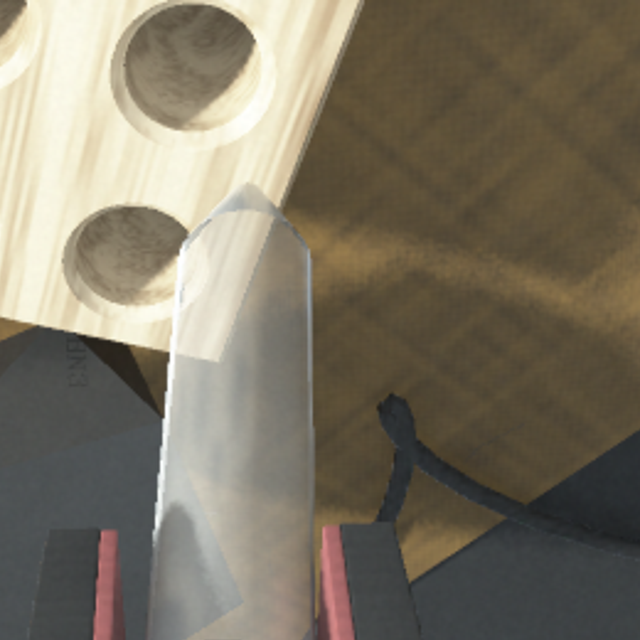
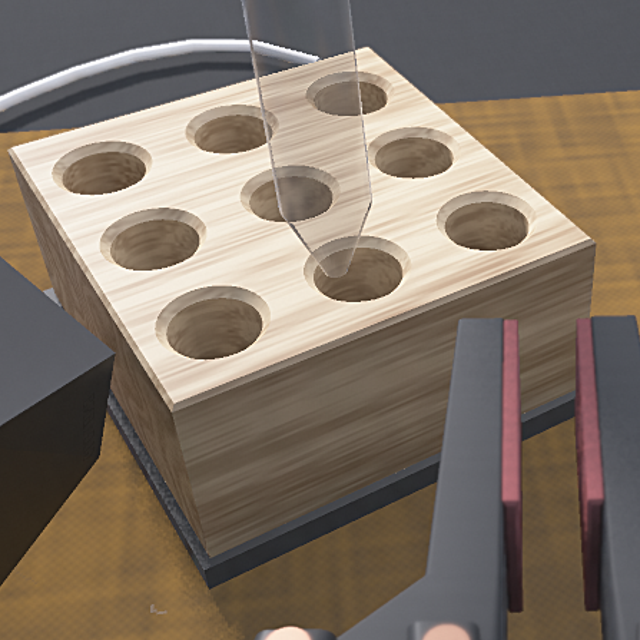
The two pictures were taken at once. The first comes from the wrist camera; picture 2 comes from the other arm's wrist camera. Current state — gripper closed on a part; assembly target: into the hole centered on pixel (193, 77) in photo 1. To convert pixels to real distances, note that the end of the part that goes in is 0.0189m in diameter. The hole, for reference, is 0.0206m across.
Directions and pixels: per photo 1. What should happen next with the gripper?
Tilt the part's back end 3° to the right, pivoting on its tip. Move the part 7 mm to the left and 13 mm nearer to the camera. Then guide it straight in.
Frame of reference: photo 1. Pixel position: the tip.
(247, 196)
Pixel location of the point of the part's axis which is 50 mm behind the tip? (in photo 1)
(238, 429)
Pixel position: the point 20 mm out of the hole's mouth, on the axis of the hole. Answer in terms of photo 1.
(194, 155)
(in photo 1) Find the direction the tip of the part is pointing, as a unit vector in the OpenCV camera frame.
[0.06, -0.78, 0.63]
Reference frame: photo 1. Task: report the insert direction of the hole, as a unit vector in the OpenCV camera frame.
[0.00, -0.78, 0.62]
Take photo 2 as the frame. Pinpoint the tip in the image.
(336, 271)
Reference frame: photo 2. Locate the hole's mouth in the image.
(357, 267)
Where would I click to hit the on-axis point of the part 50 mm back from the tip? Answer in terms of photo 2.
(303, 49)
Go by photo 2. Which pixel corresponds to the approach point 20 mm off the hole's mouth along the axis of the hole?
(351, 194)
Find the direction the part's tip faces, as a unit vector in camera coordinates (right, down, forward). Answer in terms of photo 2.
[0.02, 0.75, 0.66]
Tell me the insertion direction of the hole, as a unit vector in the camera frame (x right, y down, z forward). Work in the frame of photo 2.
[-0.02, 0.72, 0.69]
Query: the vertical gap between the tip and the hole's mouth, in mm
11 mm
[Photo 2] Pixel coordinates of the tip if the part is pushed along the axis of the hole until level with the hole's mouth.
(340, 310)
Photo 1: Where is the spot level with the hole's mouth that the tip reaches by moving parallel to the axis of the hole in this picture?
(244, 154)
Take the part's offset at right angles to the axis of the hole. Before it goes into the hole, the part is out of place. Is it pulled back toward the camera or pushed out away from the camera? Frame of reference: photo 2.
Pulled back
